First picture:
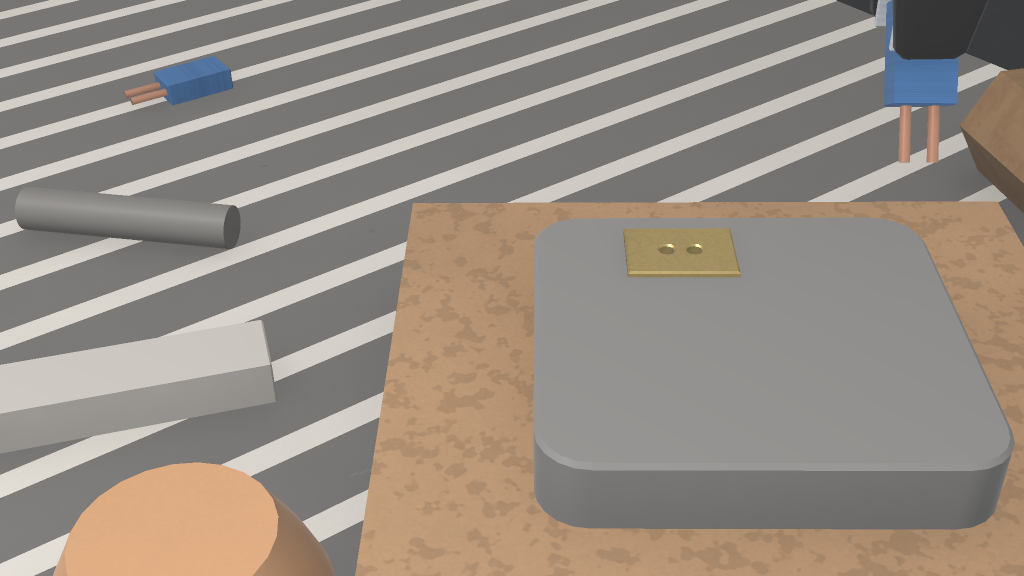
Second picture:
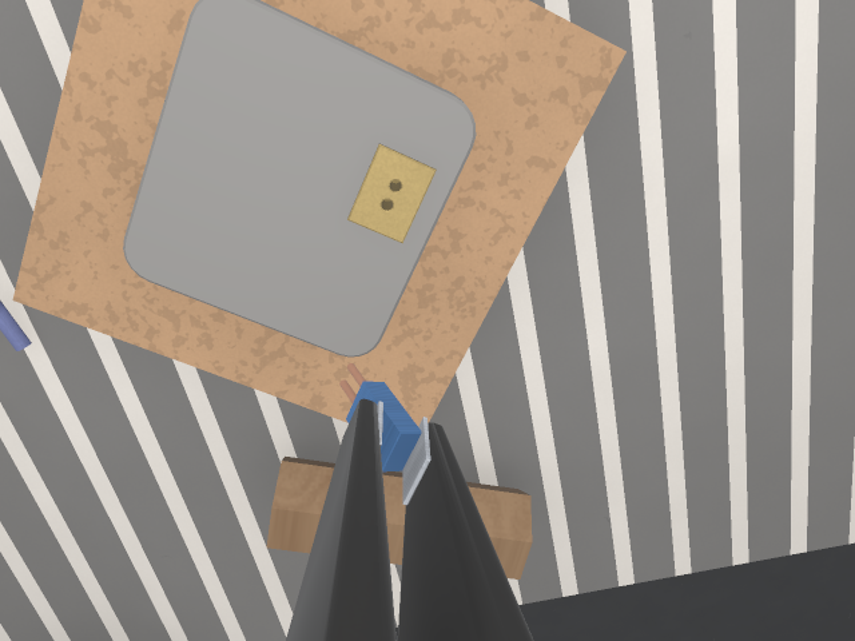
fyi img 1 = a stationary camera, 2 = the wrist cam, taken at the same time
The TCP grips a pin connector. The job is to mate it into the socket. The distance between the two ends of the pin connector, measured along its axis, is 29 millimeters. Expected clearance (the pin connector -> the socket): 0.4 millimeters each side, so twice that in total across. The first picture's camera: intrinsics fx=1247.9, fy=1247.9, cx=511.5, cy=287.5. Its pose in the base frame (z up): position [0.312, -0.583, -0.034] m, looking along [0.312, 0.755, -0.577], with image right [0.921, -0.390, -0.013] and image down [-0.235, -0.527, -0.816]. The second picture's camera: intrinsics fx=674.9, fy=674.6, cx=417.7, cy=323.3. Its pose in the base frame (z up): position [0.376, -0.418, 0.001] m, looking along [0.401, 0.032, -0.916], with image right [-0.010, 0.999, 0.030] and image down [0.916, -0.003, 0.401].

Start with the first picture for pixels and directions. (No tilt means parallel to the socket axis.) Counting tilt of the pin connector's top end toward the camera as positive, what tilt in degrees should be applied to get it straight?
30°
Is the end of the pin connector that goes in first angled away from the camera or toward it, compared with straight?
toward
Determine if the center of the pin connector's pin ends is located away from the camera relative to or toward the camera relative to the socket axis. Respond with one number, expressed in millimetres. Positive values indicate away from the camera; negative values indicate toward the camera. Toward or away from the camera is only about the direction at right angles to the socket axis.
16
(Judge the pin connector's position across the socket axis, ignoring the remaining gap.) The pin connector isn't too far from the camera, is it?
Yes, it is.
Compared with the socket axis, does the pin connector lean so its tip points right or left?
Right
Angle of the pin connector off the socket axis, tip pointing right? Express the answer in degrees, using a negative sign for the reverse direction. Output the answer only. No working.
7
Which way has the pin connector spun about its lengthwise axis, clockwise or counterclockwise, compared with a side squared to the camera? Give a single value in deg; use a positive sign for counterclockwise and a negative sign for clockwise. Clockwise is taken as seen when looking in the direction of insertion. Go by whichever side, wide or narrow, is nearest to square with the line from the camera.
18
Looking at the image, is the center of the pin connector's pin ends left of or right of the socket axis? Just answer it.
Right
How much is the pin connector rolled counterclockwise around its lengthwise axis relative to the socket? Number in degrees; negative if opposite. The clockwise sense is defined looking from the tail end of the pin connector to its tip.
1
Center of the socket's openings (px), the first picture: [680, 249]
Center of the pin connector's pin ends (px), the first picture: [918, 162]
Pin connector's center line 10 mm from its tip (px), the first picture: [919, 106]
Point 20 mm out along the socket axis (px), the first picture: [688, 152]
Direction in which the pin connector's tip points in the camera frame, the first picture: [0.00, 1.00, 0.08]
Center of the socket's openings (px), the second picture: [391, 195]
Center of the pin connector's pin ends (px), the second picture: [346, 374]
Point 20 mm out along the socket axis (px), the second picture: [390, 216]
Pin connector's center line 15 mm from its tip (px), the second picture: [373, 413]
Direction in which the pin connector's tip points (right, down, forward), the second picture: [-0.49, -0.54, 0.69]
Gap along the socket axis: 14 mm
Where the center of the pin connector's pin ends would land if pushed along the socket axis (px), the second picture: [350, 349]
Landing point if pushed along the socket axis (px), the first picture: [904, 229]
